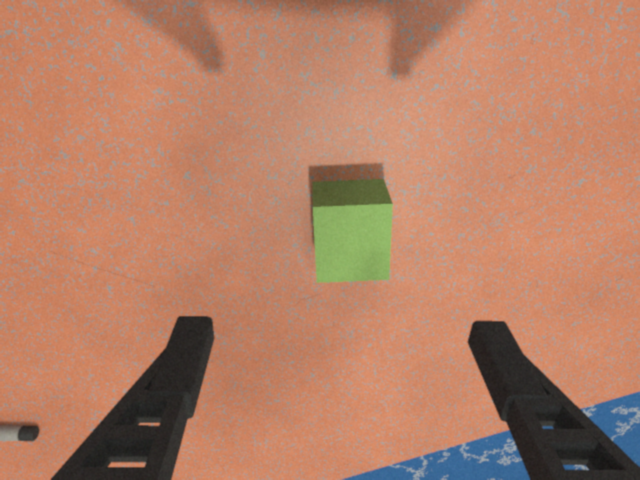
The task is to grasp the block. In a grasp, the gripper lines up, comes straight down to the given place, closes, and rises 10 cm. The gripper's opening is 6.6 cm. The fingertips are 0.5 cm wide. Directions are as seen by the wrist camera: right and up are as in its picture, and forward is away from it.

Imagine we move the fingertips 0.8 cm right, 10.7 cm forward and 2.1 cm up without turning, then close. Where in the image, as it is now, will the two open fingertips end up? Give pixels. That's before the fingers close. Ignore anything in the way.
(282, 242) and (415, 245)

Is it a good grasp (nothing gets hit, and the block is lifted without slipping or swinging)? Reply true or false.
true
